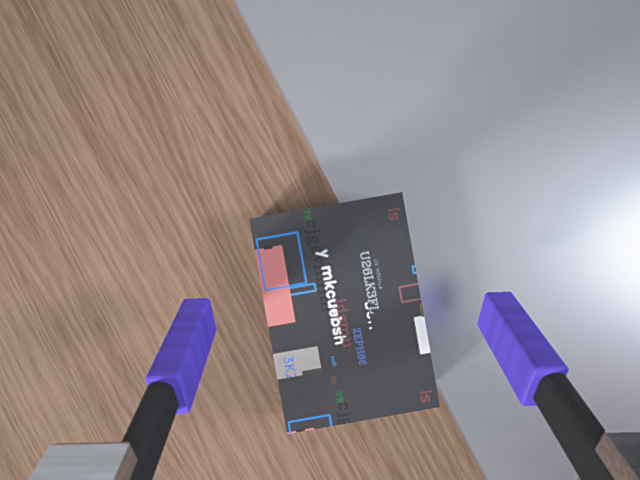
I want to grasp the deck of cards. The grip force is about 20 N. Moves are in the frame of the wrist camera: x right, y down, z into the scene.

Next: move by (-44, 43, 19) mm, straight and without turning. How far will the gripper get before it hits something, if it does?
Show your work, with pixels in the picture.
Path of the gripper's tip: (347, 311) to (240, 405)
Height above the table: 24 mm to 5 mm
After 23 mm, a finger hits the deck of cards at (432, 367).
Answer: About 23 mm

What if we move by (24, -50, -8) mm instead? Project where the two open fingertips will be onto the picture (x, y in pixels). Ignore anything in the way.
(275, 175) and (559, 169)

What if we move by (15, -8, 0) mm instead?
(255, 293) and (521, 288)
